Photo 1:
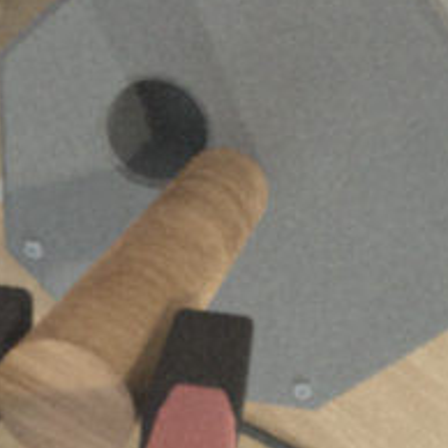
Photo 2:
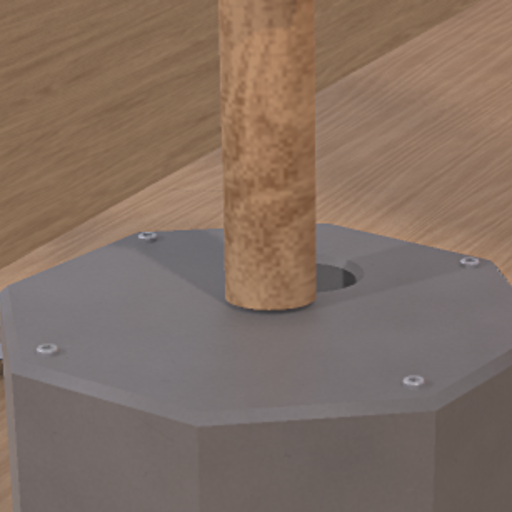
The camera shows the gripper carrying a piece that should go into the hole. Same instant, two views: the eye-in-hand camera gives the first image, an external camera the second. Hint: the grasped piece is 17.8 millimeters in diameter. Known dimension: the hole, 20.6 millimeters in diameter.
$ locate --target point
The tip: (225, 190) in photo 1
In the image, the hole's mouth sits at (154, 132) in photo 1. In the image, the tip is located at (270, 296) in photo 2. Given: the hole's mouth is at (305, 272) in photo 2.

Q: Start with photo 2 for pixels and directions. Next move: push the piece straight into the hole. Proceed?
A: No. Tilt the piece's back end 4 degrees to the near side, pivoting on its tip. Shift the piece 6.9 mm right and 16.4 mm to the far side. Then guide it straight in.
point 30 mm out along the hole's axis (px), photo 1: (113, 180)
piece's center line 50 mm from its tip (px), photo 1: (148, 292)
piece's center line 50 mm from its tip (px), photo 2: (267, 36)
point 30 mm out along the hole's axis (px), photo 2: (305, 126)
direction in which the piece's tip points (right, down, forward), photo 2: [-0.01, 0.92, 0.40]
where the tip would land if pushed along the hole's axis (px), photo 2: (270, 300)
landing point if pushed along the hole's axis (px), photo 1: (225, 188)
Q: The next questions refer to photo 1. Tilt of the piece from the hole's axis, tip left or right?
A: right
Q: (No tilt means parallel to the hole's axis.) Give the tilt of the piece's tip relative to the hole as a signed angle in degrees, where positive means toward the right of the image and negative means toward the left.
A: +4°
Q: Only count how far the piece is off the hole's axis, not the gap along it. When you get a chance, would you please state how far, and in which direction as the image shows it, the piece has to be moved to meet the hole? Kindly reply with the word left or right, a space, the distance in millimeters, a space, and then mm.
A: left 13.7 mm
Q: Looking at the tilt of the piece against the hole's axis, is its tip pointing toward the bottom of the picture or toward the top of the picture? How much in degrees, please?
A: down, 1 degree
